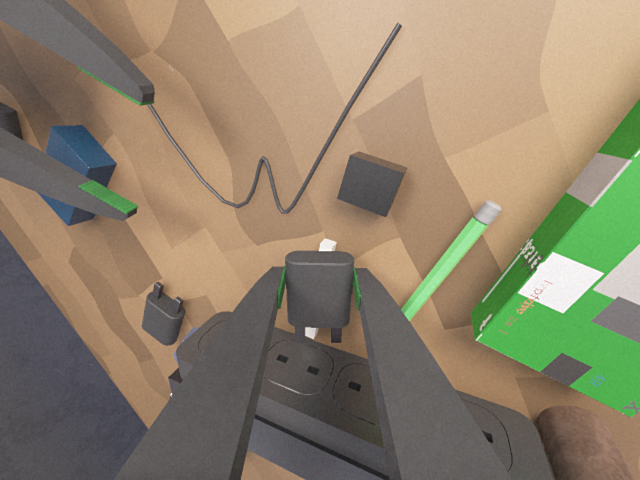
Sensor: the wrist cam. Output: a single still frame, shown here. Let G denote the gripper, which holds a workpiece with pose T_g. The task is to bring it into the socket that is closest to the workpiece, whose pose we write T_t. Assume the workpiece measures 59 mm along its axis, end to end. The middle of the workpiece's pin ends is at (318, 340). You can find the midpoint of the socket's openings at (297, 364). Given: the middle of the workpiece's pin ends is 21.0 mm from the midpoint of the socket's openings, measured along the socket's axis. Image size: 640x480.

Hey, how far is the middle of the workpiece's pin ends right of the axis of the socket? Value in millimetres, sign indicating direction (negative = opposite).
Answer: 12.2
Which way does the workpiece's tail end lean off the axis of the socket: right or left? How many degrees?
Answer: Left, 3°
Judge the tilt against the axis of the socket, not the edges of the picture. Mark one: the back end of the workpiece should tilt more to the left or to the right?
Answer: right
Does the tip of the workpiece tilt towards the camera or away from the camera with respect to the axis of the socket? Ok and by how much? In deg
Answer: 0°
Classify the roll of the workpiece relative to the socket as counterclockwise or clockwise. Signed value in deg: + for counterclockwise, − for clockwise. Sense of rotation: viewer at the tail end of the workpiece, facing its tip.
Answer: 21
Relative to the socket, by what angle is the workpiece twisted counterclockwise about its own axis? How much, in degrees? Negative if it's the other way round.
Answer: 21
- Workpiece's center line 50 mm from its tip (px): (319, 271)
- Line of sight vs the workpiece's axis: 45°
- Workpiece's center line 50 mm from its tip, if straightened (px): (323, 271)
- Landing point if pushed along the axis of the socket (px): (316, 365)
